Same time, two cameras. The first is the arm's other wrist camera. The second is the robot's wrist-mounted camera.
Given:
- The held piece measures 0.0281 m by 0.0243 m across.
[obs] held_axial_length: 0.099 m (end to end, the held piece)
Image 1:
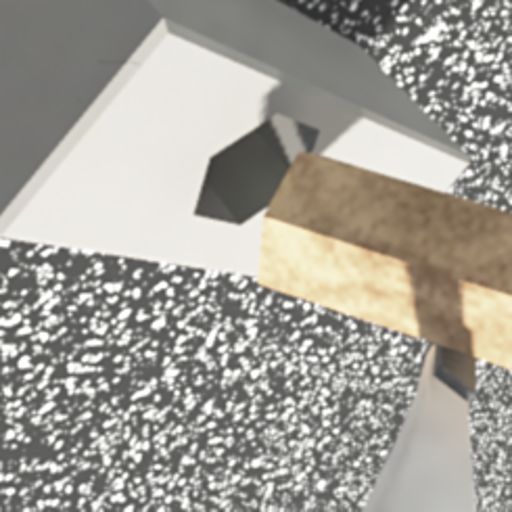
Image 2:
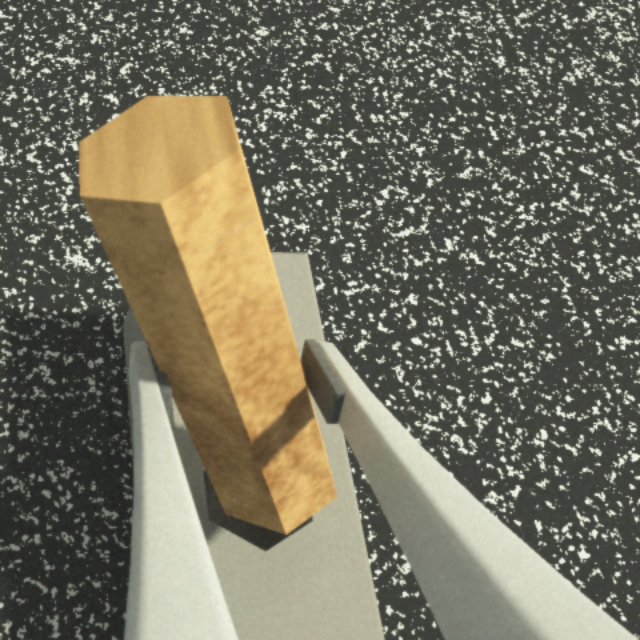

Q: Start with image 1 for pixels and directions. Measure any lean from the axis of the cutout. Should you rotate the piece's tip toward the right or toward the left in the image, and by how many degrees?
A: Toward the right, 30°
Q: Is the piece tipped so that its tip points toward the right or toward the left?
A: Its tip points toward the left.
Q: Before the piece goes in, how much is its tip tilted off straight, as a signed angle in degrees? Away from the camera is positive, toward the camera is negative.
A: -8°
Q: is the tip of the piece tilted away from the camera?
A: no
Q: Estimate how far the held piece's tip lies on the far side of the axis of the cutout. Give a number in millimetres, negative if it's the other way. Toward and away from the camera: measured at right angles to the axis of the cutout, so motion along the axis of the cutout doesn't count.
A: -0.9
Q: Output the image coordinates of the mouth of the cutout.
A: (258, 171)
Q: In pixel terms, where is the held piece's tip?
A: (292, 216)
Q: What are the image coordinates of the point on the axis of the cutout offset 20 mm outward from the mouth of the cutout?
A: (315, 240)
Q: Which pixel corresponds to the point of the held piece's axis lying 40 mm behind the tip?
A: (494, 281)
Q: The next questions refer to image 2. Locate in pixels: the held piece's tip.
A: (275, 478)
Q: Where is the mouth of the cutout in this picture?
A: (256, 490)
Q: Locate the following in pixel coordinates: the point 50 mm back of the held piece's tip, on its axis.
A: (225, 342)
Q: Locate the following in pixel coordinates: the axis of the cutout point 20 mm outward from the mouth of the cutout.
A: (283, 466)
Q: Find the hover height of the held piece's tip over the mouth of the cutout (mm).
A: 13.4 mm
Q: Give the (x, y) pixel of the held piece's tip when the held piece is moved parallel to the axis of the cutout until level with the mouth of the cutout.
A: (257, 494)
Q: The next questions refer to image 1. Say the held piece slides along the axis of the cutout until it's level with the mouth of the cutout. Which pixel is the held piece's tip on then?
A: (255, 171)
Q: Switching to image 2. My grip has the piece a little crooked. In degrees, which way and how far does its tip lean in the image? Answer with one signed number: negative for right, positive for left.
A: -25°
